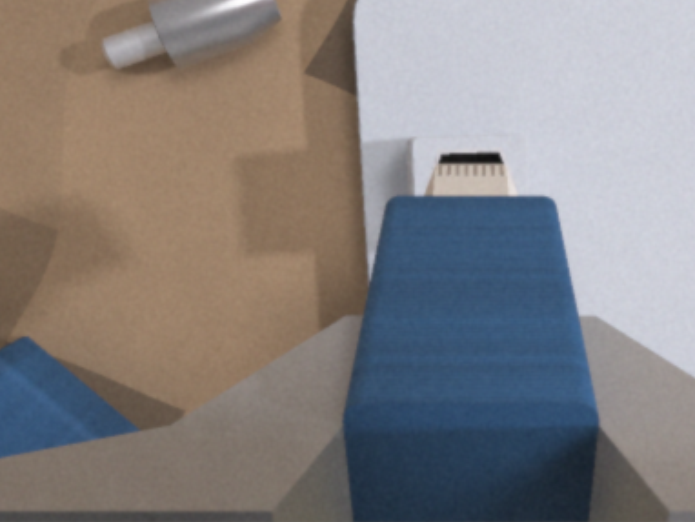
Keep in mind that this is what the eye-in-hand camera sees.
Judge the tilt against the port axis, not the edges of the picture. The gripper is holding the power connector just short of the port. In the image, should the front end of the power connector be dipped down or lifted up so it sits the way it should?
down
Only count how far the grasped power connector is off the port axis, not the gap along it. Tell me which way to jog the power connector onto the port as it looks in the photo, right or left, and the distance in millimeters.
Right, 3 millimeters
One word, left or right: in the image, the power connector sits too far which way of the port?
left
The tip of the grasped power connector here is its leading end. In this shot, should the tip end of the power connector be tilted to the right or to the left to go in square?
It should be tilted to the left.
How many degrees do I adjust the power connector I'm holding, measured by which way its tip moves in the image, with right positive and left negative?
-6.0°
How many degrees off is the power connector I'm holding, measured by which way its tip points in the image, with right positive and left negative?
6.0°
